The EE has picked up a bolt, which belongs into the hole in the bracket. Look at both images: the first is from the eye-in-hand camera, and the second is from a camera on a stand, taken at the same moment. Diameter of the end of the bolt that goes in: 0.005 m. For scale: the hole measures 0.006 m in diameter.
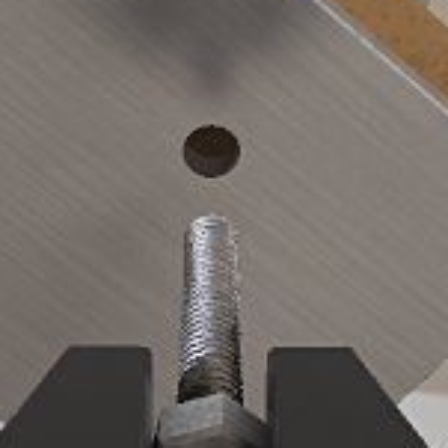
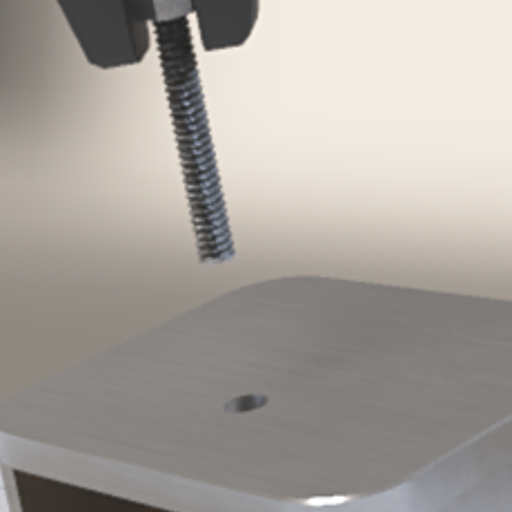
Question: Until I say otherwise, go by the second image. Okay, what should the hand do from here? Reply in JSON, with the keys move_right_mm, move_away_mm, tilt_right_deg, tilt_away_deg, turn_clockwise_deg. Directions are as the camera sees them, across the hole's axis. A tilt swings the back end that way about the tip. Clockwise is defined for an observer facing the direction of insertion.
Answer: {"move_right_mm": 0.0, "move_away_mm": 0.1, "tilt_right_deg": 0, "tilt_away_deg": 0, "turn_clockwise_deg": 0}
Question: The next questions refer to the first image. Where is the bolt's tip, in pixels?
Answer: (211, 236)
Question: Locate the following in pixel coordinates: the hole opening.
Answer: (211, 151)
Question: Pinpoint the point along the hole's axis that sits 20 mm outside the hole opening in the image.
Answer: (211, 239)
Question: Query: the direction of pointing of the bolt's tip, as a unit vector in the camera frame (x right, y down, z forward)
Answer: [0.02, -0.23, 0.97]
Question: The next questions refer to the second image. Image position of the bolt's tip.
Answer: (217, 258)
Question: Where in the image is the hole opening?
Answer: (246, 403)
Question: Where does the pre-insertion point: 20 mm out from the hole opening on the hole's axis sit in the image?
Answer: (217, 256)
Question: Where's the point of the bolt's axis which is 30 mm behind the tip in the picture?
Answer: (172, 30)
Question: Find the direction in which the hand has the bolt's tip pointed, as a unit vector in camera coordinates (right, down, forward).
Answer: [0.19, 0.96, 0.18]
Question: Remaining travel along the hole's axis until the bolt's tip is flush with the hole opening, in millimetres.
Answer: 19.7 mm
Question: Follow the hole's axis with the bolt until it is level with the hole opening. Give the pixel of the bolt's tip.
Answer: (246, 403)
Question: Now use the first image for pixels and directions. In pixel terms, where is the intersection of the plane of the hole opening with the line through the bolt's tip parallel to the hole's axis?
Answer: (211, 150)
